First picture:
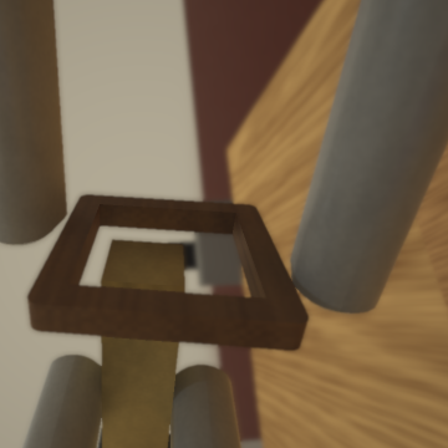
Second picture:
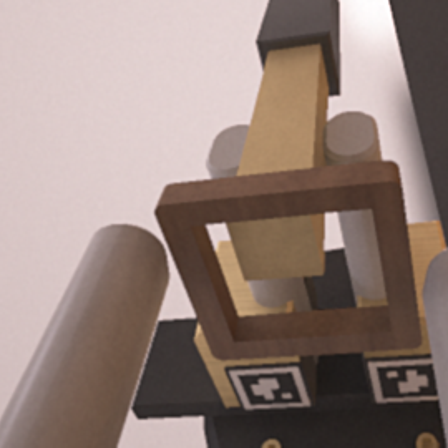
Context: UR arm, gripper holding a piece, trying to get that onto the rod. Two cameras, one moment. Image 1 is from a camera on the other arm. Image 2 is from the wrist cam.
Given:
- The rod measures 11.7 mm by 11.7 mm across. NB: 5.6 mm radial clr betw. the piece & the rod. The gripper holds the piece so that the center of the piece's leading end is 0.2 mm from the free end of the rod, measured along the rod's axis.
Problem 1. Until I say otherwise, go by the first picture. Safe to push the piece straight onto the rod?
Yes. It's lined up and straight, so push it straight on.

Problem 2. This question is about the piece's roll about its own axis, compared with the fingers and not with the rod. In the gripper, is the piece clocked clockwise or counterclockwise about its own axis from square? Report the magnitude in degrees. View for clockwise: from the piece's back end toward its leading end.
12° counterclockwise
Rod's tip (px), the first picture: (145,260)
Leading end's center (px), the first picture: (165,266)
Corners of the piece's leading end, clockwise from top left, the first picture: (81,214), (251,225), (304,354), (26,332)
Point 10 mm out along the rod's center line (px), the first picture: (148,199)
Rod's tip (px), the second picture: (275,249)
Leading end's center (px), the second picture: (298,256)
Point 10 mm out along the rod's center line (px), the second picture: (266,314)
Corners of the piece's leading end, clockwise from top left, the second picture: (160,182), (398,156), (419,321), (220,334)
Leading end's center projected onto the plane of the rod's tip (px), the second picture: (298,255)
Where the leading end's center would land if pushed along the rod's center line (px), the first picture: (164,267)

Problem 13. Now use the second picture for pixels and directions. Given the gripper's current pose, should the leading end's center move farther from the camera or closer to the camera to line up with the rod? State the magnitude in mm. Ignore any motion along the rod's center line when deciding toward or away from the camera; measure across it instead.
1 mm closer

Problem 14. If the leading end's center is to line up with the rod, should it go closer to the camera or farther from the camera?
Closer
